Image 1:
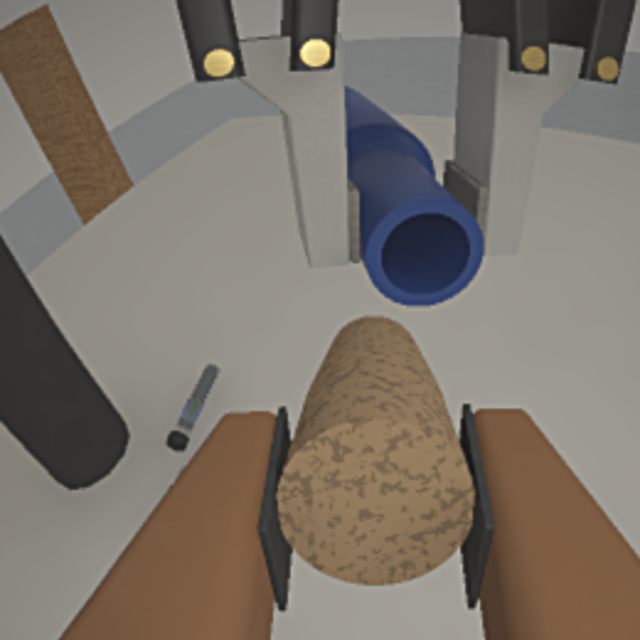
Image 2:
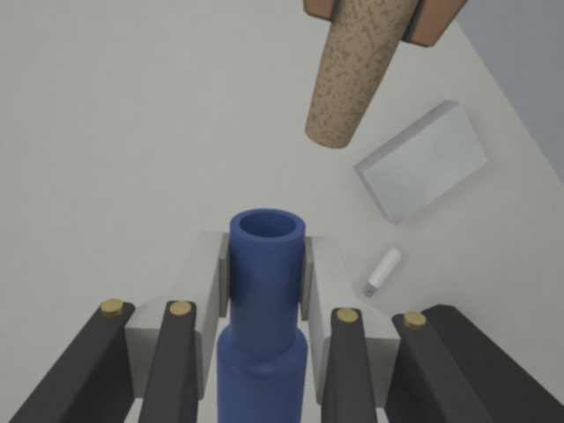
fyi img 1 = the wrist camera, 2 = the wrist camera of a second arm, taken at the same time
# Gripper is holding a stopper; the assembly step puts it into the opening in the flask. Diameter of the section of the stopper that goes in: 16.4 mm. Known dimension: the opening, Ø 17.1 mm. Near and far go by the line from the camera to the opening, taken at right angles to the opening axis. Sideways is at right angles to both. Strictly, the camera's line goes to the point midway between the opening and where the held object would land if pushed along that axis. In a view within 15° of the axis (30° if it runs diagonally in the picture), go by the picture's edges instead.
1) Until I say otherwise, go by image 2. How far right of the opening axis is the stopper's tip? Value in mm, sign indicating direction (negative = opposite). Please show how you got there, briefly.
Tip at (327, 135), opening at (267, 224)
Gap along the axis ≈ 26.8 mm
Pushed straight in, it lands at (318, 221)
Its miss has a component of 50.3 px right
Scale that way ≈ 3.31 px/mm
Offset = 50.3 / 3.31 = 15.2 mm
=> +15.2
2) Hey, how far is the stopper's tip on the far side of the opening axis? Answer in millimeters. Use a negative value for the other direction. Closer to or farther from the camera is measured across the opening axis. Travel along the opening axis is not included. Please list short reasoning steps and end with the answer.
Image 2: tip at (327, 135), opening at (267, 224)
Image 1: tip at (373, 358), opening at (426, 254)
Let g be the gap along the axis, d the offset away from image 2's camera, and s the offset to the right in image 2
s ≈ 15.2 mm
In image 2 it looks 25.6 mm out along the axis: 0.9 g + 0.44 d - 0.03 s = 25.6
In image 1 it looks -14.9 mm across the axis (right is positive): -0.6 d - 0.8 s = -14.9
Solving: g = 26.7 mm, d = 4.6 mm
=> +4.6
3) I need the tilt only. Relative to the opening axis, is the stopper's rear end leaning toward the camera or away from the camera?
toward
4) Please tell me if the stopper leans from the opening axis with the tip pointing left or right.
left
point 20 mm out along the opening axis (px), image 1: (461, 306)
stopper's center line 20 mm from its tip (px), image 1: (374, 413)
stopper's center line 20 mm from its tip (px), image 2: (351, 67)
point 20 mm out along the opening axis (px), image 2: (270, 159)
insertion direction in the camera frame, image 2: [-0.04, 0.91, 0.41]
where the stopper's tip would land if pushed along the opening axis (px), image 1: (343, 278)
